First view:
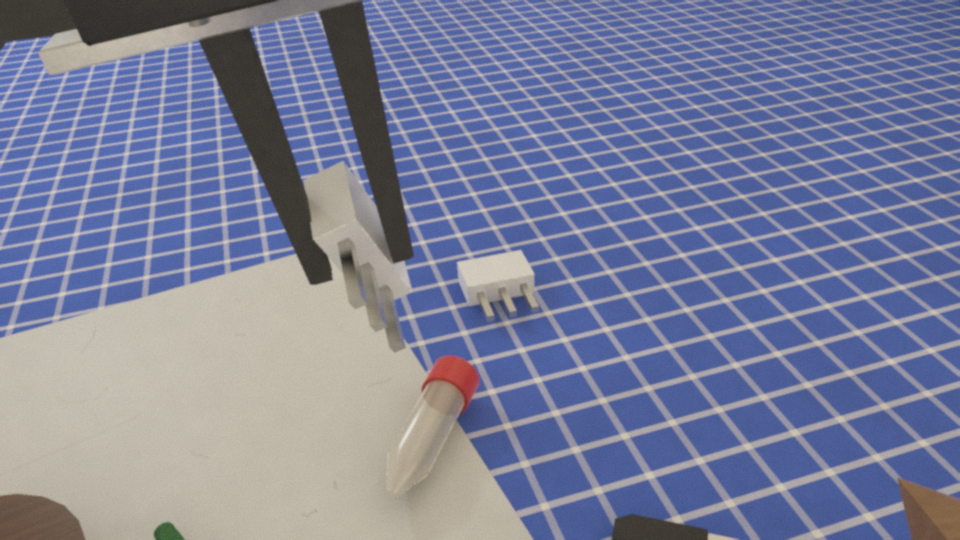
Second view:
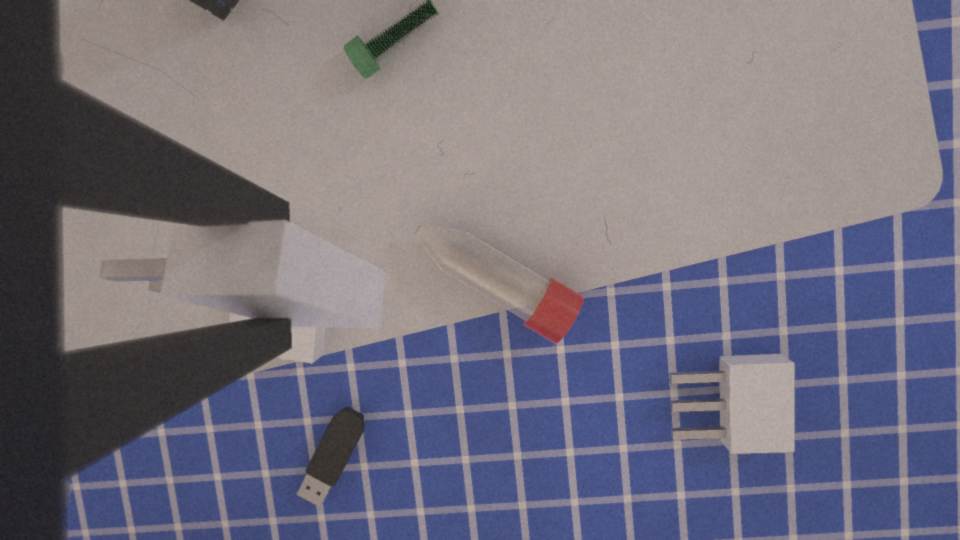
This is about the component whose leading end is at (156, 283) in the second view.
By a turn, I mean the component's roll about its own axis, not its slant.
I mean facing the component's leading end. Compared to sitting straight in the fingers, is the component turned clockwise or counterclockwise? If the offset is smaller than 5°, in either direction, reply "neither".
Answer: Counterclockwise
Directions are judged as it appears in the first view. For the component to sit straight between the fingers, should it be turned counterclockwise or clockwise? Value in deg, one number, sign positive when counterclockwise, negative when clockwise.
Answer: -14
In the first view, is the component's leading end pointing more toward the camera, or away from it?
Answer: Toward
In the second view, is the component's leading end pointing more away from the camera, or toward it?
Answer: Away
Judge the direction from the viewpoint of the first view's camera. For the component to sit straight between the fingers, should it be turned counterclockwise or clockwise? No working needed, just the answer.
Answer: Clockwise
